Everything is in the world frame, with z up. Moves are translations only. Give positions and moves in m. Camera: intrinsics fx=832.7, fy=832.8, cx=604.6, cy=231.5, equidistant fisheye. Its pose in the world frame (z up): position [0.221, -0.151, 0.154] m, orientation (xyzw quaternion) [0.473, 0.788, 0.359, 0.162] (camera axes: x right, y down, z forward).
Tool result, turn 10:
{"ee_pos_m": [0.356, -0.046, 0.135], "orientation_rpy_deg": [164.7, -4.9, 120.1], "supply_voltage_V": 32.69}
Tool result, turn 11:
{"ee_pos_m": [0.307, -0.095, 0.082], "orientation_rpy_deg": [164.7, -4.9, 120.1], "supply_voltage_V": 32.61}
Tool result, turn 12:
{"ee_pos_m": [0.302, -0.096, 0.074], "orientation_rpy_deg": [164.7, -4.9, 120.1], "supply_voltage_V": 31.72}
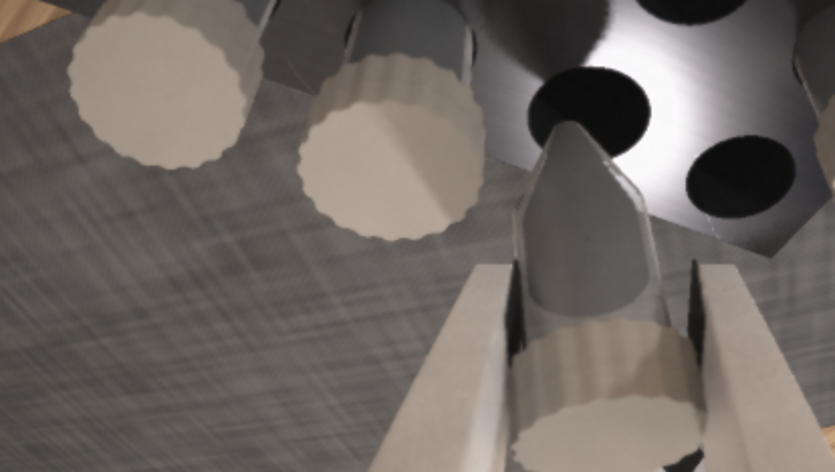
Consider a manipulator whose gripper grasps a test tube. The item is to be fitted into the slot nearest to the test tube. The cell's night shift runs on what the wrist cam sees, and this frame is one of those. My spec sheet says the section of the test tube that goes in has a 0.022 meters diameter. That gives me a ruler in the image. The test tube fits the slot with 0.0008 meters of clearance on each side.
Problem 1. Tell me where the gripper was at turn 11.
[0.307, -0.095, 0.082]
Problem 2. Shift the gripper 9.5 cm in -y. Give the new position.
[0.302, -0.191, 0.074]
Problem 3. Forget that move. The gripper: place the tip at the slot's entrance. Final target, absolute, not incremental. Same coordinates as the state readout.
[0.303, -0.091, 0.066]
